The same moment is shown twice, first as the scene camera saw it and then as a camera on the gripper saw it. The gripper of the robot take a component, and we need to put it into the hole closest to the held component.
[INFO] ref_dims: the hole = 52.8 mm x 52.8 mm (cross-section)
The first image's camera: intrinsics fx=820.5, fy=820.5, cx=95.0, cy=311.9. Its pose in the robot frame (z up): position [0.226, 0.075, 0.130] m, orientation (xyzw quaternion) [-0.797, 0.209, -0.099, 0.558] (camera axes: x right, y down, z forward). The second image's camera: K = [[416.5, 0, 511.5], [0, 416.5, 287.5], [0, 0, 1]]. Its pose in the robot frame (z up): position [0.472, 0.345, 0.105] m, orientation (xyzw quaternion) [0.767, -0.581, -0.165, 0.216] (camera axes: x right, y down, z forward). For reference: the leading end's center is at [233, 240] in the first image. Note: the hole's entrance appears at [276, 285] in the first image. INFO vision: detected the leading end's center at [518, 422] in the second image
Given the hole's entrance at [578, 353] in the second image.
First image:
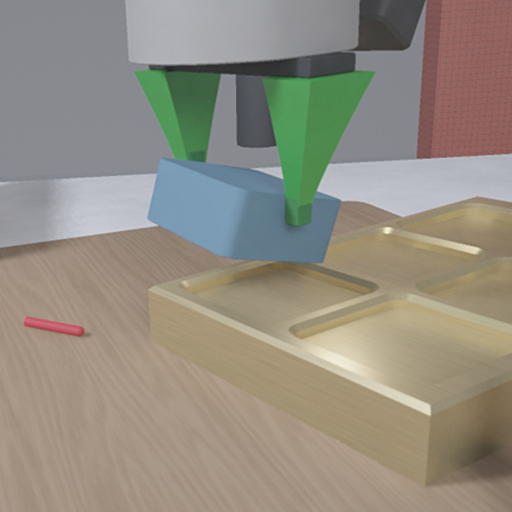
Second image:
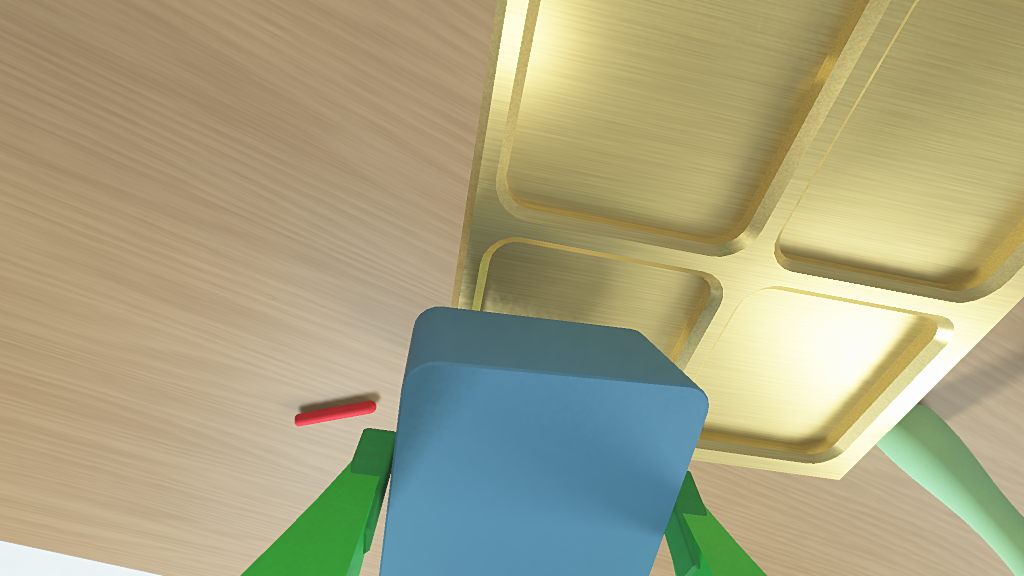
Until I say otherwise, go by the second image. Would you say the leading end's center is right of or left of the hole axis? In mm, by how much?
left, 16 mm
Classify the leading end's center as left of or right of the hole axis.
left
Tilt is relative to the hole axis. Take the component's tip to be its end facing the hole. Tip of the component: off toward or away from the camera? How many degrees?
Away, 12°
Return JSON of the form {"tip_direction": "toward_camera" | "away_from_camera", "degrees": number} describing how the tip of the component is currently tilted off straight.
{"tip_direction": "away_from_camera", "degrees": 12}
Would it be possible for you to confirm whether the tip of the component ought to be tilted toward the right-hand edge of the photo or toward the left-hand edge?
It ought to be tilted toward the right-hand edge.
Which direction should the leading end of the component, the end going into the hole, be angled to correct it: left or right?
right
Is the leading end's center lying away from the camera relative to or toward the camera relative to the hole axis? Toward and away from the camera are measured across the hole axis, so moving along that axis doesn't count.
away
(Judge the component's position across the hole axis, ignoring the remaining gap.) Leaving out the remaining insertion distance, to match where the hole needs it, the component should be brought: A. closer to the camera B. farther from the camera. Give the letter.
A
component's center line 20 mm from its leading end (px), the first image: [247, 188]
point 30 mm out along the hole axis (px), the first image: [276, 207]
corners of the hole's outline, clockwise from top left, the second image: [493, 241], [723, 283], [640, 435], [460, 410]
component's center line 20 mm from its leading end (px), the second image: [536, 489]
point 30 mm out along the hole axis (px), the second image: [599, 456]
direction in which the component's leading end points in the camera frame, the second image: [-0.15, -0.31, 0.94]
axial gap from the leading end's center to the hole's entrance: 17 mm
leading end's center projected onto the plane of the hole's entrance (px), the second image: [517, 370]
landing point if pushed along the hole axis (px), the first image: [234, 282]
